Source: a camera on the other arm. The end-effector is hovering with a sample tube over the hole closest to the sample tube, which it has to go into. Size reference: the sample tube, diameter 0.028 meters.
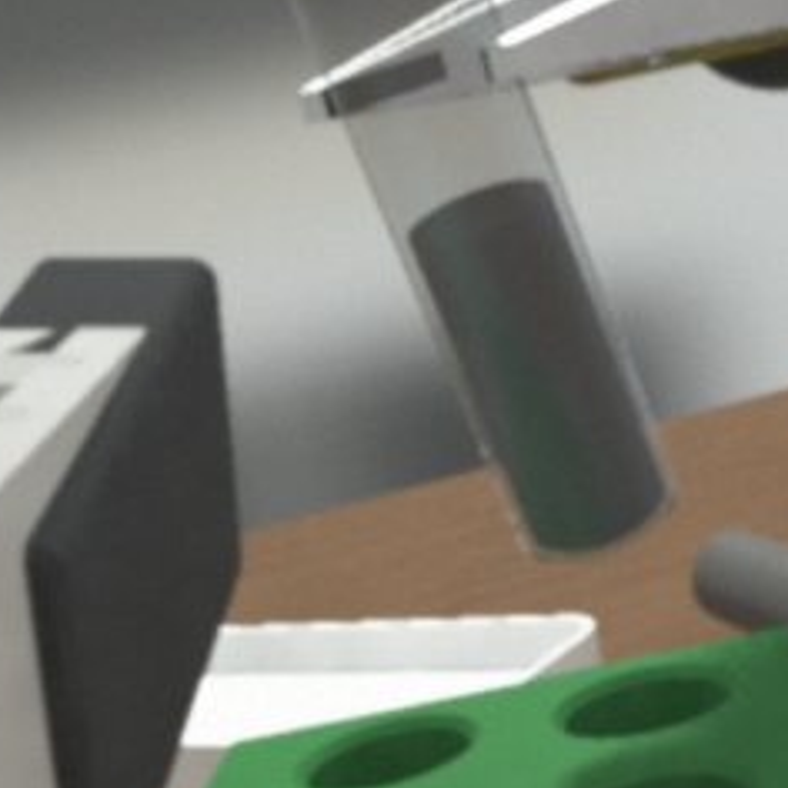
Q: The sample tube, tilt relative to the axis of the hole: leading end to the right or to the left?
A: Right

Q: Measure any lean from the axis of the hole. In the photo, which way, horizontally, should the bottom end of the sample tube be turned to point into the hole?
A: Left

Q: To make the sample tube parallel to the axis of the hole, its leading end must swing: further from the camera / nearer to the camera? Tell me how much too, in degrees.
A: Nearer, 14.8 degrees

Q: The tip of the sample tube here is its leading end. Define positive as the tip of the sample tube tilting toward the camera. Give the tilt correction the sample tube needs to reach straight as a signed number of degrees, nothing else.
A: 14.8

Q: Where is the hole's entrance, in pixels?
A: (644,699)

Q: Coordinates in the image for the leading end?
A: (601,518)

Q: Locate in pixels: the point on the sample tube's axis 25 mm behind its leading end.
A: (550,393)

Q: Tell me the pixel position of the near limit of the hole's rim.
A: (650,728)

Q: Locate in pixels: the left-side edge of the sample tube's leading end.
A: (531,544)

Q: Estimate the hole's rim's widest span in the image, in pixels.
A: 169 px

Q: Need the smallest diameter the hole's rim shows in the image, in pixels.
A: 57 px

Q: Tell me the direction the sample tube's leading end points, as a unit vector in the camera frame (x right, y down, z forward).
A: [0.33, 0.86, 0.38]

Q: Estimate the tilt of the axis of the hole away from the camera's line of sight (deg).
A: 70.8 degrees

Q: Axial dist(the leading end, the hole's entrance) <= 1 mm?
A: No

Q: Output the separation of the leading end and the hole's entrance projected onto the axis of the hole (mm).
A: 32.9 mm

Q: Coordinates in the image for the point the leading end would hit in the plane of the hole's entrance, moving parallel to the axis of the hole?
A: (641,702)

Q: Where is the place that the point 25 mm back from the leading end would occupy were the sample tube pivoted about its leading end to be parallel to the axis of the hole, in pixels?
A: (569,376)
